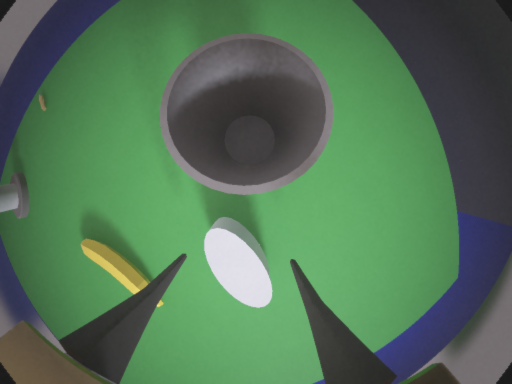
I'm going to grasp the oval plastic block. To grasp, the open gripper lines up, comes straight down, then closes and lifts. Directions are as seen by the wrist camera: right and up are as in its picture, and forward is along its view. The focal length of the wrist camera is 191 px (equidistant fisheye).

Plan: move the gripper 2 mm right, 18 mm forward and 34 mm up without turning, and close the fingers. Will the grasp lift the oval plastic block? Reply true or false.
false

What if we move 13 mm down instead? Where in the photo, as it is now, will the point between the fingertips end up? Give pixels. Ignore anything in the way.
(237, 274)

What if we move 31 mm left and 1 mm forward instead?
(201, 257)

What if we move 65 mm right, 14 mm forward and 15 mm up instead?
(311, 237)

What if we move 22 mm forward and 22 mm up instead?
(239, 229)

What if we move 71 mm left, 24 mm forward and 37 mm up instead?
(168, 211)
